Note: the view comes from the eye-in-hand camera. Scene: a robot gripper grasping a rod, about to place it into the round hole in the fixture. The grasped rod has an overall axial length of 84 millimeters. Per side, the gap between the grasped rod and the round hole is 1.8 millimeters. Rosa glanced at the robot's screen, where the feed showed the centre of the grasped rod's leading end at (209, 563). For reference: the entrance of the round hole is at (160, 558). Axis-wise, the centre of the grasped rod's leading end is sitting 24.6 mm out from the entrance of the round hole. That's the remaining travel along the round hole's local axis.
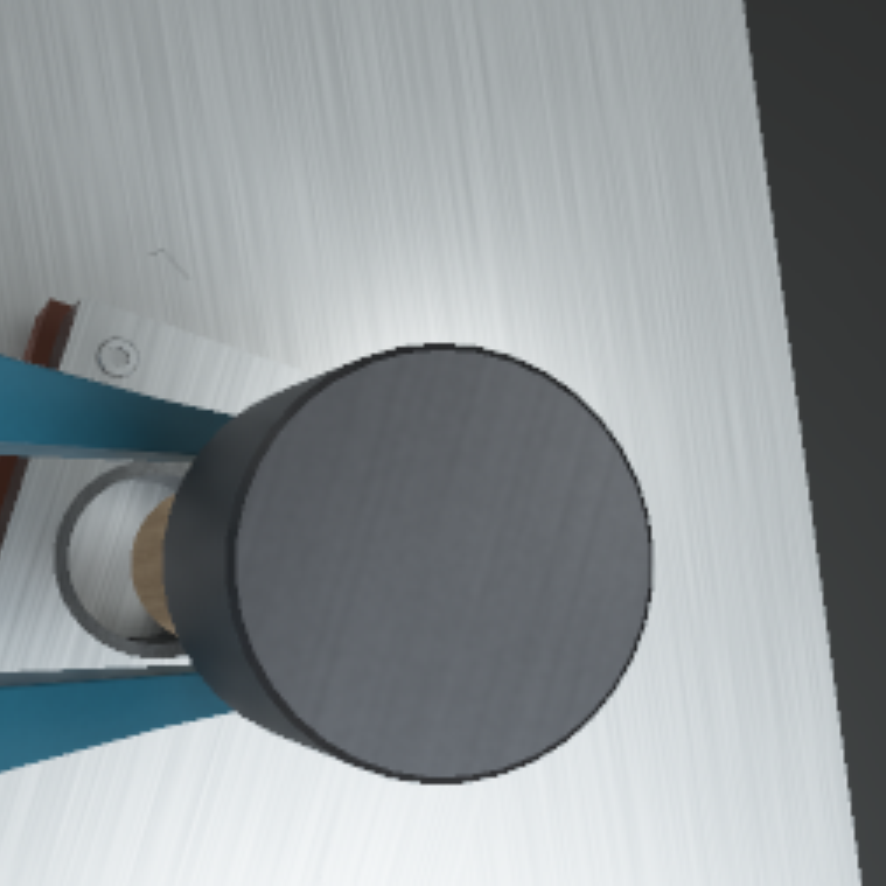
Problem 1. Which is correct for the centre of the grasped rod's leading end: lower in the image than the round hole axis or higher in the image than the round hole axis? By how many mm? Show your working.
Tip at (209, 563), round hole at (160, 558)
Gap along the axis ≈ 24.6 mm
Pushed straight in, it lands at (172, 563)
Its miss has a component of 5.0 px toward the bottom of the picture
Scale that way ≈ 8.75 px/mm
Offset = 5.0 / 8.75 = 0.6 mm
Answer: lower, 0.6 mm
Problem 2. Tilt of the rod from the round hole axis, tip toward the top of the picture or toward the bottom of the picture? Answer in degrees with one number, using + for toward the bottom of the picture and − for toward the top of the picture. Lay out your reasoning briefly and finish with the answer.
Tip at (209, 563)
50 mm back along its center line: (323, 563)
If it were straight, that would be at (322, 563)
The difference has a component of 0.0 px toward the top of the picture
At about 12.89 px/mm, that's 0.0 / 12.89 = 0.0 mm
Its back end leans asin(0.0 / 50) = 0° that way
Answer: 0
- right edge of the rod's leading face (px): (268, 563)
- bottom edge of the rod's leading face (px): (209, 622)
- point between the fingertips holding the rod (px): (393, 563)
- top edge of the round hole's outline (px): (160, 473)
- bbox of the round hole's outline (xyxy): [70, 473, 247, 643]
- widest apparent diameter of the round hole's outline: 178 px
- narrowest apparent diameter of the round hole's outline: 170 px
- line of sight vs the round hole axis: 8 degrees
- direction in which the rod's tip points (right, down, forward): [-0.44, 0.00, 0.90]
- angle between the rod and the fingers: 64 degrees
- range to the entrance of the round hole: 21.8 cm
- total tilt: 0 degrees
